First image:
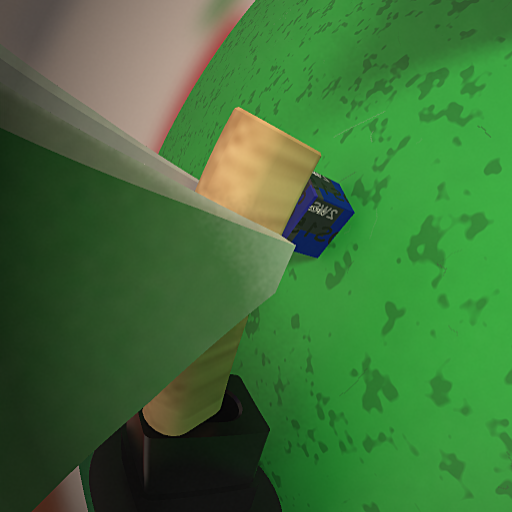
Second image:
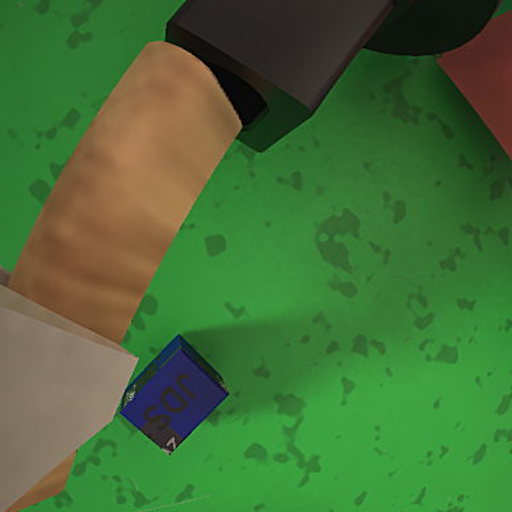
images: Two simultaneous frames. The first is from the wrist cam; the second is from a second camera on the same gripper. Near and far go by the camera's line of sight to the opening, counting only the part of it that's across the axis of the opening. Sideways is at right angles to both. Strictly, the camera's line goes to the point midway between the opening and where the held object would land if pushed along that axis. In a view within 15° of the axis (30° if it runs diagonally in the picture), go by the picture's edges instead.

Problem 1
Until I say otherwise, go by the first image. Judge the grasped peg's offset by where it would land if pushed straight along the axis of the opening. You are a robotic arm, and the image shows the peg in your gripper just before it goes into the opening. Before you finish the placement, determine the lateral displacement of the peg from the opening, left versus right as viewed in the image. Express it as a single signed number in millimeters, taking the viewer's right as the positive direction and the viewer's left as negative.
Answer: -3.8 mm
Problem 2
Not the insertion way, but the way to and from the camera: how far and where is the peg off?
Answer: 6.5 mm too close to the camera
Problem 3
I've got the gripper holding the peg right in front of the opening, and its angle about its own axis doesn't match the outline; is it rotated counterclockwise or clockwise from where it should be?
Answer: It's rotated 30° counterclockwise from where it should be.
